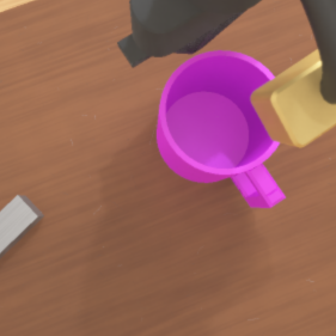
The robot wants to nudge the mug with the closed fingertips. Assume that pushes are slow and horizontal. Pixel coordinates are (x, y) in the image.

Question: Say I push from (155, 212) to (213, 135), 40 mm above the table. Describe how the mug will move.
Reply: It slides along with almost no turn.
